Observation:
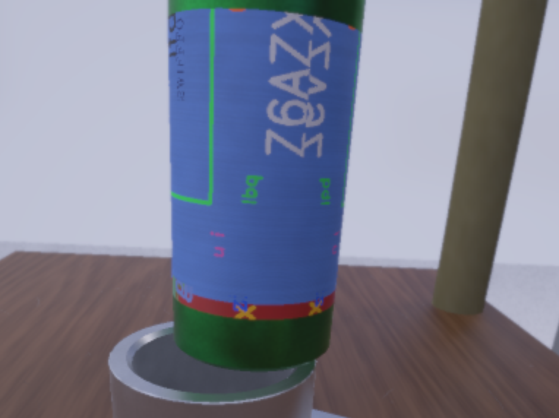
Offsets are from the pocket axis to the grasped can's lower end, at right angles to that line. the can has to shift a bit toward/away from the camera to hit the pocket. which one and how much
toward, 3 mm
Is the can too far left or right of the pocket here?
right
